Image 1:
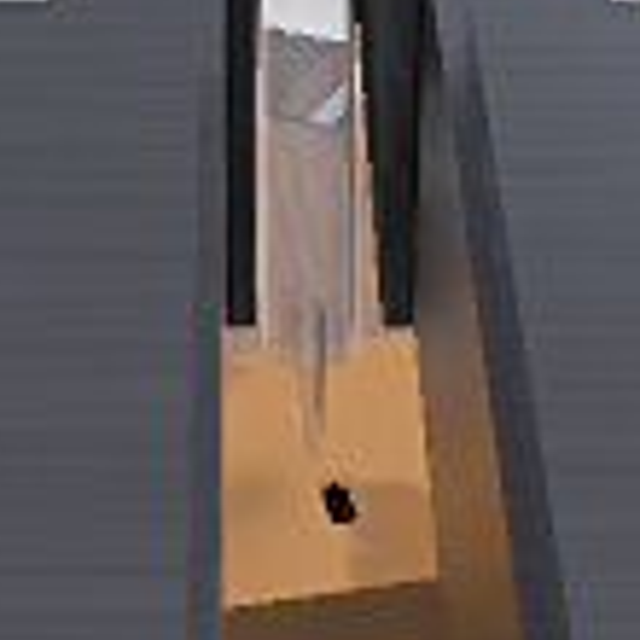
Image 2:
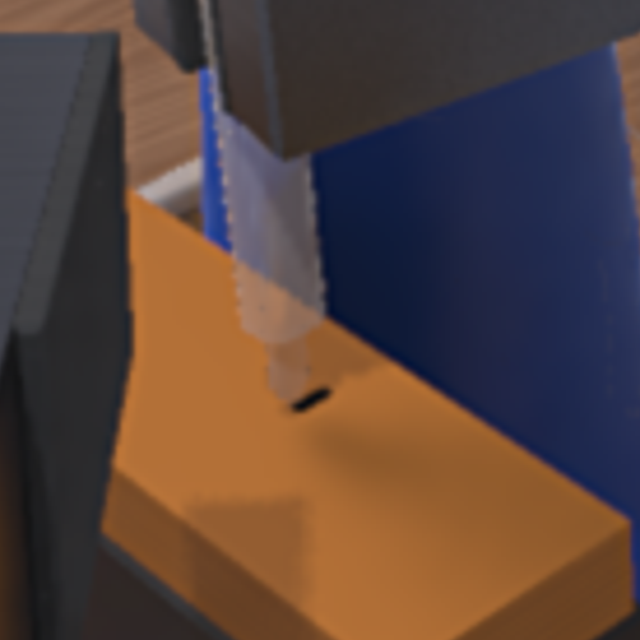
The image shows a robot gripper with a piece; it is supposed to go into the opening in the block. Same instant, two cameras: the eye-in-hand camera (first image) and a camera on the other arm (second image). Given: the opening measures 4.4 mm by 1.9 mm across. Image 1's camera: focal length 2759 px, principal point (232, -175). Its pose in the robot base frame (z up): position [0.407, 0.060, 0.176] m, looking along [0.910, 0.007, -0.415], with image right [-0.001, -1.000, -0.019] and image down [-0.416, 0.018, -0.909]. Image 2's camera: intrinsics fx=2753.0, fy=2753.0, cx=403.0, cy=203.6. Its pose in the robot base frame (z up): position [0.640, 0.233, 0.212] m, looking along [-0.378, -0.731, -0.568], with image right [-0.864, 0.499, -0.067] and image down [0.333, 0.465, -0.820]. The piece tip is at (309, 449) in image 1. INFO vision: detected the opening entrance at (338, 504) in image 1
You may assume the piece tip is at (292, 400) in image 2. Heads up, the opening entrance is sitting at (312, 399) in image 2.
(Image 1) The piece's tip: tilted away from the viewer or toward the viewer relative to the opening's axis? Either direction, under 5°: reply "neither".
neither
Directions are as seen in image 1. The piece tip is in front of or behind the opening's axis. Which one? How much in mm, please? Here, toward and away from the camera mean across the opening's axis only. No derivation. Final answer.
behind, 2.7 mm
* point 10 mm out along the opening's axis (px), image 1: (338, 382)
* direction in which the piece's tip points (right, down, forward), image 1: [0.02, 0.91, 0.42]
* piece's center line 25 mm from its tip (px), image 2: (265, 168)
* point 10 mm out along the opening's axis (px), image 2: (302, 311)
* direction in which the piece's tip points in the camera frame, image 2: [0.07, 0.82, 0.57]
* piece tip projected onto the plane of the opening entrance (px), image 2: (294, 421)
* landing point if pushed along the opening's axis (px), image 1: (309, 478)
